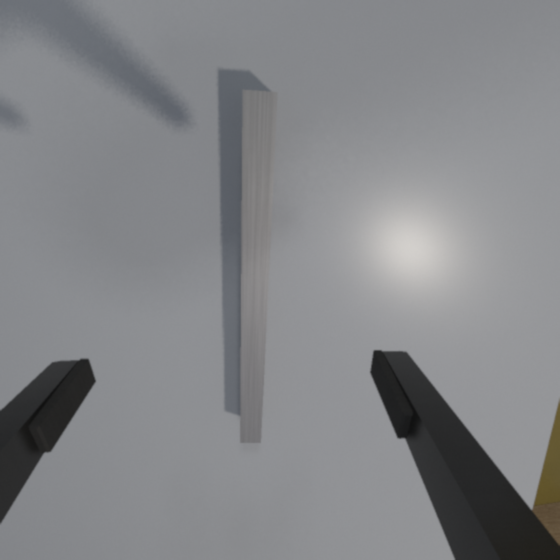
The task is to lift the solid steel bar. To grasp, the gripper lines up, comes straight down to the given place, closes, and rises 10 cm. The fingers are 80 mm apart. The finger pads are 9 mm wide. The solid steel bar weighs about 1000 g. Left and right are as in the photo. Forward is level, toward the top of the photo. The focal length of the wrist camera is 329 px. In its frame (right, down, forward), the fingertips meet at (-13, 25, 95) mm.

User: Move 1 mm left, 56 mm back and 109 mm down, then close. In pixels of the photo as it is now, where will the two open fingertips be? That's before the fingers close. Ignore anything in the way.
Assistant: (190, 322) and (311, 319)

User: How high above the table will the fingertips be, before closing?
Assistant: 39 mm

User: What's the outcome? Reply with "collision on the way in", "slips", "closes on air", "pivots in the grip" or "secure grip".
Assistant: closes on air
